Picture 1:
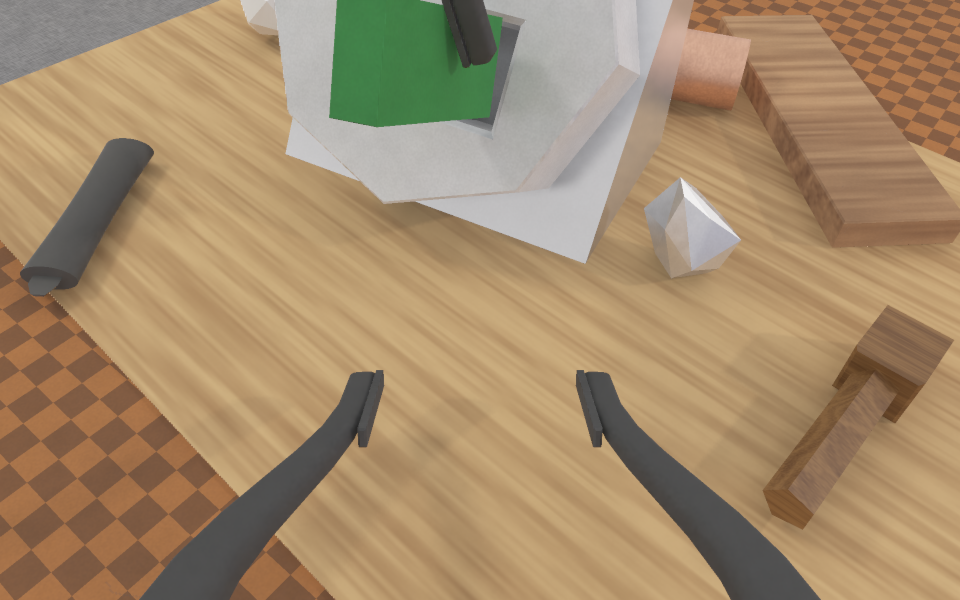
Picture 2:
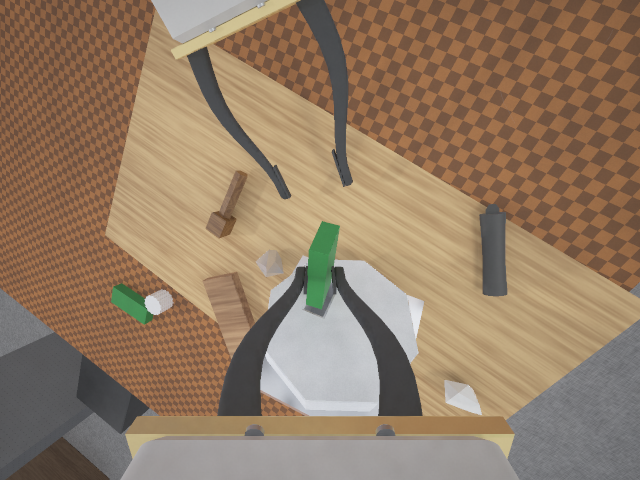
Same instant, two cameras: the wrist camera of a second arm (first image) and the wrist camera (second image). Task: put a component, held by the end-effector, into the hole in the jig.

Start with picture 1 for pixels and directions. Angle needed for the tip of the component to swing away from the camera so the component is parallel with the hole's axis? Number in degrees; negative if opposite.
0
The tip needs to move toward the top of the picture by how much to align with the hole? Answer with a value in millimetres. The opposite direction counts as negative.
-2
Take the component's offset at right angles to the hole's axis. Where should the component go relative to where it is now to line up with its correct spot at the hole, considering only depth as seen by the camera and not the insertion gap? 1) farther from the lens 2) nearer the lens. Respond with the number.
1
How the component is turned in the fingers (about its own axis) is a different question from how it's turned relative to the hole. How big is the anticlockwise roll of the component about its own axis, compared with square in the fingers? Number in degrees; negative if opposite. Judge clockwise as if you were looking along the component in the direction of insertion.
-17
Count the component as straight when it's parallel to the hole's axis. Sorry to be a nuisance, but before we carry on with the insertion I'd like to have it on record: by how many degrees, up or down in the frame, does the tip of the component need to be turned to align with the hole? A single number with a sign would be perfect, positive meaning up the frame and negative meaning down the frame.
-5°
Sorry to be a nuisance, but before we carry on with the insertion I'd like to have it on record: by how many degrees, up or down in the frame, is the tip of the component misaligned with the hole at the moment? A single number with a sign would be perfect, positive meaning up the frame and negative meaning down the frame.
+5°
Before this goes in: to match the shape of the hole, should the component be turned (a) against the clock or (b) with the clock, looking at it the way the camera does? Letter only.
b
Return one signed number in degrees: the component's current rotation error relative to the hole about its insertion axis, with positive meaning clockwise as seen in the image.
-7
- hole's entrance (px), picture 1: [478, 72]
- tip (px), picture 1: [476, 65]
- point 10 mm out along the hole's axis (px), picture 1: [465, 68]
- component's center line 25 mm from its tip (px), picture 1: [436, 62]
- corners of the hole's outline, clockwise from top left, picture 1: [468, 11], [518, 24], [489, 131], [441, 116]
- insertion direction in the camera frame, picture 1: [0.38, -0.17, 0.91]
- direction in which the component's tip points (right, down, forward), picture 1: [0.41, -0.25, 0.88]
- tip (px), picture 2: [319, 292]
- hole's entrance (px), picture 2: [321, 295]
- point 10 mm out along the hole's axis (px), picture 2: [321, 289]
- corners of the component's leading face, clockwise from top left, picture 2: [316, 276], [331, 281], [321, 309], [305, 304]
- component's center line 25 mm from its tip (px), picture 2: [321, 273]
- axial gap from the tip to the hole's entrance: 6 mm
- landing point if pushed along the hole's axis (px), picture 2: [318, 296]
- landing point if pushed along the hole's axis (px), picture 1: [485, 67]
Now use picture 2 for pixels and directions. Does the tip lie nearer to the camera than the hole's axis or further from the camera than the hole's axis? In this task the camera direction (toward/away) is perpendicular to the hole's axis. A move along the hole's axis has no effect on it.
nearer
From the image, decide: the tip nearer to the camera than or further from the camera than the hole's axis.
nearer
